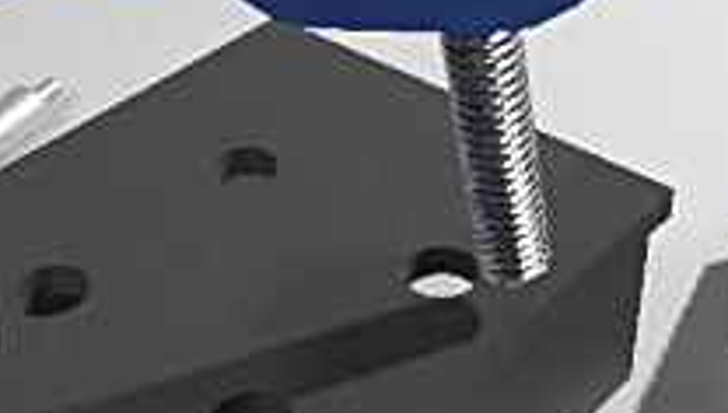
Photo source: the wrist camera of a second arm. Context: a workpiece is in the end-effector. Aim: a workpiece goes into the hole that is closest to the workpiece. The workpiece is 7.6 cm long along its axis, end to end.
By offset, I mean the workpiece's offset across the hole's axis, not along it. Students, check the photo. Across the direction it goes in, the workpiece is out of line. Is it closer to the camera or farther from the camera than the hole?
Closer

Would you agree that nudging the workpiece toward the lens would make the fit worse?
Yes

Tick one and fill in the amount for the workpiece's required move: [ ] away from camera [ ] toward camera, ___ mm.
Away from camera, 7 mm

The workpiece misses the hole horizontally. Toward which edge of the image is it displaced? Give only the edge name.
right

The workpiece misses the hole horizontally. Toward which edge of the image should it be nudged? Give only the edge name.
left

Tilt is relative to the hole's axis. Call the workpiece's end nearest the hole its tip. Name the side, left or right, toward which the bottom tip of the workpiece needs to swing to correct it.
left

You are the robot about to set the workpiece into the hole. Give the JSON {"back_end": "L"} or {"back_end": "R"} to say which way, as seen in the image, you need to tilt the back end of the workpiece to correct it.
{"back_end": "R"}

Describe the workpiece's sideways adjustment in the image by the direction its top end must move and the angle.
Right, 8.1°
